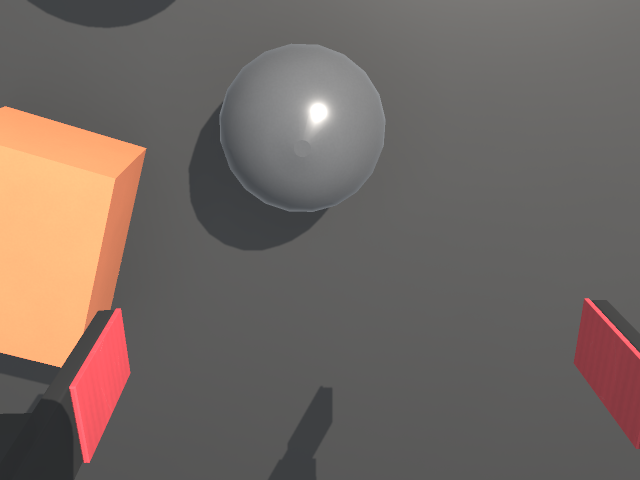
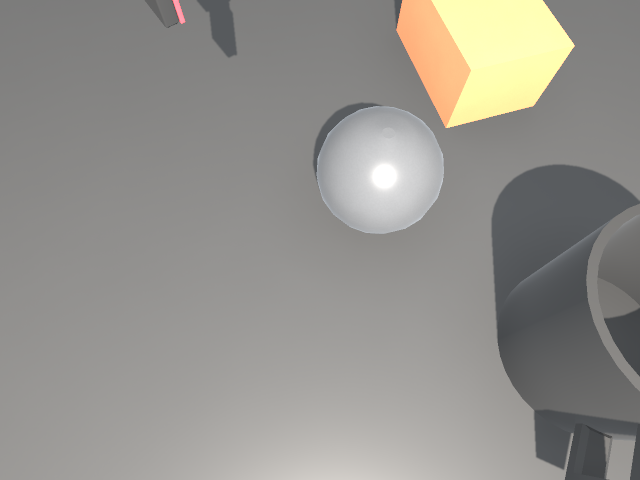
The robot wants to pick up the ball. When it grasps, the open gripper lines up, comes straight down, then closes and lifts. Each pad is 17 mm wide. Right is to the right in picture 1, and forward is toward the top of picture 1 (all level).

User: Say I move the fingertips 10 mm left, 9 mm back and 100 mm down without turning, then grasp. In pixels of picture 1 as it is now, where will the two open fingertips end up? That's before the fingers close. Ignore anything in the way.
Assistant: [170, 225] and [442, 220]

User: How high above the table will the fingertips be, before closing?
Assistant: 35 mm

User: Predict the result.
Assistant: It slips out as the fingers close.

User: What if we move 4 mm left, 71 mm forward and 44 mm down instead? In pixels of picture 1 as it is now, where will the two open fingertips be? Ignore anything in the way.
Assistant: [125, 6] and [535, 1]

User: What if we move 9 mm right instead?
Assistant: [163, 340] and [614, 330]

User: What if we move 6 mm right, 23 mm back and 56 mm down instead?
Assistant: [198, 312] and [516, 305]

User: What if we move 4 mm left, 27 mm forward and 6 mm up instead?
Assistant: [84, 243] and [591, 233]

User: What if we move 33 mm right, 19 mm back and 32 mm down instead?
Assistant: [275, 339] and [633, 331]

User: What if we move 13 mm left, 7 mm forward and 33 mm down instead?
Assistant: [106, 257] and [486, 250]

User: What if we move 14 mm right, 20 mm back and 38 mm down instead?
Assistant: [213, 333] and [560, 325]
